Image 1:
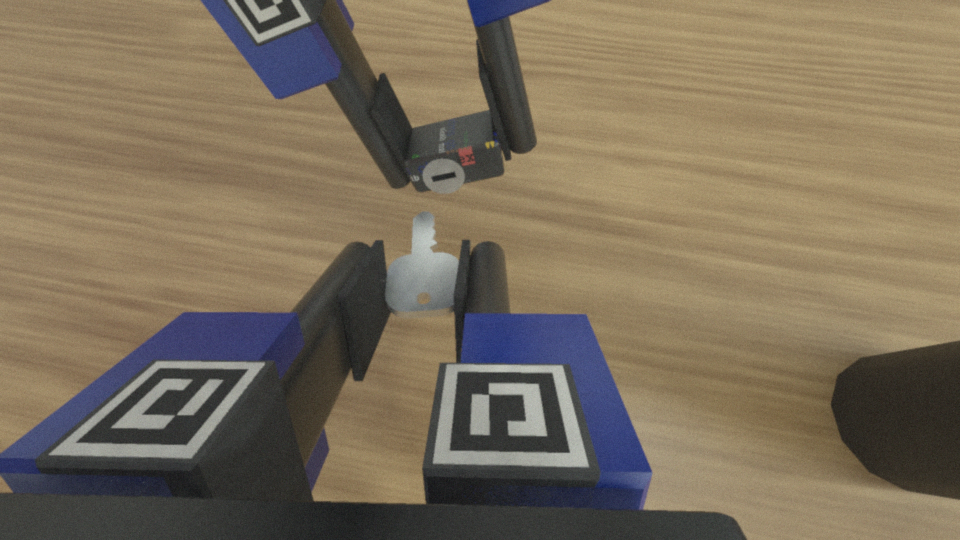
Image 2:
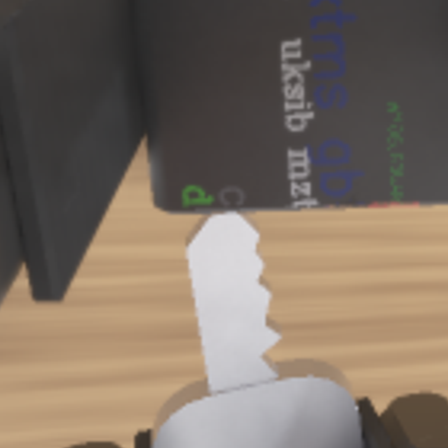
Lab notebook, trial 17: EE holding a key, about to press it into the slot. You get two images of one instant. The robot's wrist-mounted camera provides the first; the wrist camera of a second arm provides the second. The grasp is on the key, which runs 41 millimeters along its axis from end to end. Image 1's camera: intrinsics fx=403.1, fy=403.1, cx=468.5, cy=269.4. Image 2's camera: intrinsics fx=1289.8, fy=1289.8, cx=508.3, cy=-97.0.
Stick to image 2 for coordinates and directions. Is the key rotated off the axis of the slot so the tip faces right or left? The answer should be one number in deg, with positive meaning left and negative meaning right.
3

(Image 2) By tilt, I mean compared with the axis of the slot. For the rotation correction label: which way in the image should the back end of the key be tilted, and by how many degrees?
Left, 3°

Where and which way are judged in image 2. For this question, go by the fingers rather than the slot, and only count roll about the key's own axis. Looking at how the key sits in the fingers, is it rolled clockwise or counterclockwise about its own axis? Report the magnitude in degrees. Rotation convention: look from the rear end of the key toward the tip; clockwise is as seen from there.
0 degrees

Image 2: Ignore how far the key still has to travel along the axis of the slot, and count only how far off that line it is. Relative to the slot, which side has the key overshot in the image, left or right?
Left

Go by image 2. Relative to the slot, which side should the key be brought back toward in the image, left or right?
Right

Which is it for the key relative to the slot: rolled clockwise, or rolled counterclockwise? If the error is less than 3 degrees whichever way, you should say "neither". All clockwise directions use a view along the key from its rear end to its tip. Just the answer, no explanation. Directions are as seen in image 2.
Clockwise

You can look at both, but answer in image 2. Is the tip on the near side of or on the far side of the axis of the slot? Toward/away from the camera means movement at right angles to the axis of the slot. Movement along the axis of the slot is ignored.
Far side

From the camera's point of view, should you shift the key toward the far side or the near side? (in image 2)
The near side

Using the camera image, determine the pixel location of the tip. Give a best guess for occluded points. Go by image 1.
(425, 213)

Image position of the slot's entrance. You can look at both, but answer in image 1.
(443, 176)

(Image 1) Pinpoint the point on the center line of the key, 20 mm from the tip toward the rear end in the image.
(424, 257)

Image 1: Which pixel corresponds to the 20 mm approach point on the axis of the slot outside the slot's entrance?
(441, 217)

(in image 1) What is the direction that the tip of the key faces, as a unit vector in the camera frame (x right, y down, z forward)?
[-0.06, -0.74, 0.67]

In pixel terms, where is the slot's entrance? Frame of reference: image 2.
(293, 166)

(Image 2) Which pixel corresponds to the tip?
(222, 208)

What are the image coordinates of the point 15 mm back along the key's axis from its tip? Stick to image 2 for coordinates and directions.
(242, 338)

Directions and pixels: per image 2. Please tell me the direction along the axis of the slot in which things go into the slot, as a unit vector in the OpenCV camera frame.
[-0.01, -0.95, -0.32]

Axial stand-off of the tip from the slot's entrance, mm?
8.4 mm

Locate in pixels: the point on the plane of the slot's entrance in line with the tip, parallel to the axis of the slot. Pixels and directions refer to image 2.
(215, 131)

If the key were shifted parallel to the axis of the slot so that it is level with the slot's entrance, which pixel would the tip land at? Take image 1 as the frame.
(427, 197)

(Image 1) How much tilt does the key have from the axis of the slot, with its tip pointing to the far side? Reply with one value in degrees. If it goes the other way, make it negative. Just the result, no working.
1
